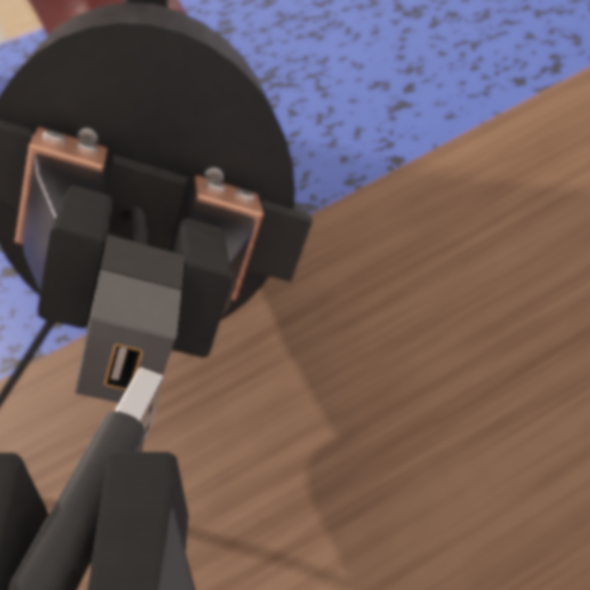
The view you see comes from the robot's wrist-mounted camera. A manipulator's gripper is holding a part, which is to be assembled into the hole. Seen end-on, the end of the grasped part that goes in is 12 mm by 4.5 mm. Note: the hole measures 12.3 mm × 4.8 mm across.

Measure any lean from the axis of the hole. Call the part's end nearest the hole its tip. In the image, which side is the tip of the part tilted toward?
Right

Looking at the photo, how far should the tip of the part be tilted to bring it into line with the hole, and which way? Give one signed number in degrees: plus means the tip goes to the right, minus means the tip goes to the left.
-15°

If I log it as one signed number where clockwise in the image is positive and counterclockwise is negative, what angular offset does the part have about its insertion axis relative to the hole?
-6°

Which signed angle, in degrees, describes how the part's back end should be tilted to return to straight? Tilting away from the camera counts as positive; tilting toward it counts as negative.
+3°

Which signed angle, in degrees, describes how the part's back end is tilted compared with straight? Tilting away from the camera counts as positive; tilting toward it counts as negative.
-3°

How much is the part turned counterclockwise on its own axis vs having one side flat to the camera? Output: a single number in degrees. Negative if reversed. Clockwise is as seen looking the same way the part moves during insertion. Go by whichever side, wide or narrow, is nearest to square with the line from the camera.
12

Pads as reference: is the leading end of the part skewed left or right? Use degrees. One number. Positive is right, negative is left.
14

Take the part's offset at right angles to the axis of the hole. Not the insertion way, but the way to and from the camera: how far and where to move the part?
7.7 mm farther from the camera

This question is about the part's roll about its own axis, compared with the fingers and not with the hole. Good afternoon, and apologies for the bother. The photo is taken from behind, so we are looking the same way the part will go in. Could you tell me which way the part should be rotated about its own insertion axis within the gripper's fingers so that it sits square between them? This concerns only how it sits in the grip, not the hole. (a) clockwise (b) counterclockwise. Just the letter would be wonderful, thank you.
b

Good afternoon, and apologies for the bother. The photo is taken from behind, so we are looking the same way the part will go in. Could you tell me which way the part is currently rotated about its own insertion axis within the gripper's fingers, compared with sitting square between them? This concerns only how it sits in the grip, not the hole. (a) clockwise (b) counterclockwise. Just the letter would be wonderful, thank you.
a

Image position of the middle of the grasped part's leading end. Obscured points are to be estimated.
(148, 393)

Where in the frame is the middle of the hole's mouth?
(123, 368)

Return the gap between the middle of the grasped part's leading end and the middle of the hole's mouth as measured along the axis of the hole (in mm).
11.6 mm

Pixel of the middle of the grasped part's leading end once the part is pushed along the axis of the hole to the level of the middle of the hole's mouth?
(154, 346)

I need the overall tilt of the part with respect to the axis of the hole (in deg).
16 degrees
